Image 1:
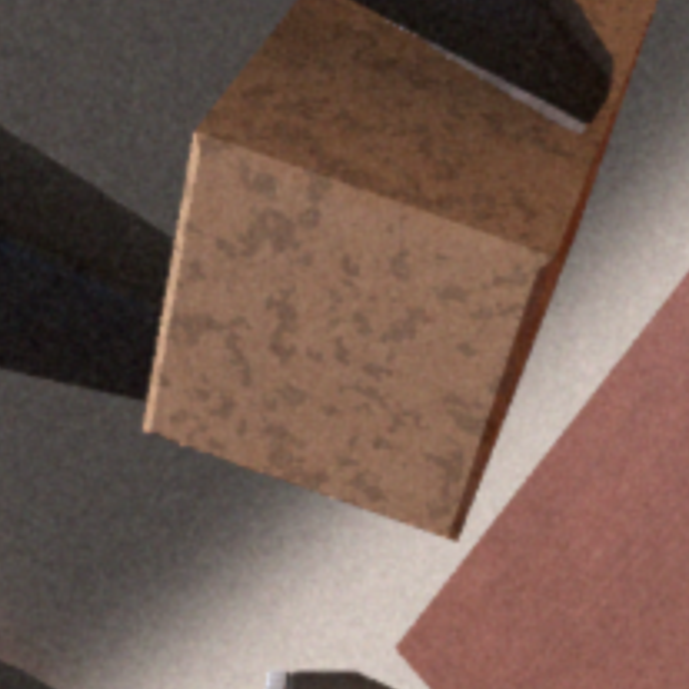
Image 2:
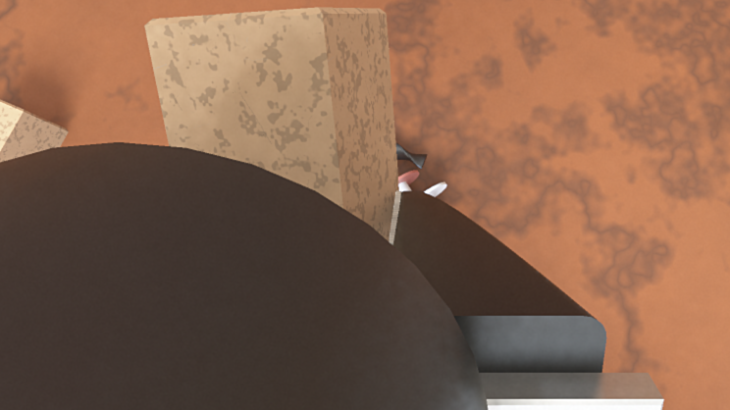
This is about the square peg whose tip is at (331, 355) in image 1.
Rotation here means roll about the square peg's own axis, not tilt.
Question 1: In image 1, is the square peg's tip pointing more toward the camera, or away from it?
Toward
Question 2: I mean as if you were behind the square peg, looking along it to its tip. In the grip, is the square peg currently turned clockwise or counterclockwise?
Clockwise
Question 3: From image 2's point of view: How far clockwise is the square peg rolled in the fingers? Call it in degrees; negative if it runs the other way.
13.8
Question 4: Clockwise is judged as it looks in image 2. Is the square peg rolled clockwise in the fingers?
Yes
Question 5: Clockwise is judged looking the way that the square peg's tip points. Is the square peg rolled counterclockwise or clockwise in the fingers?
Clockwise
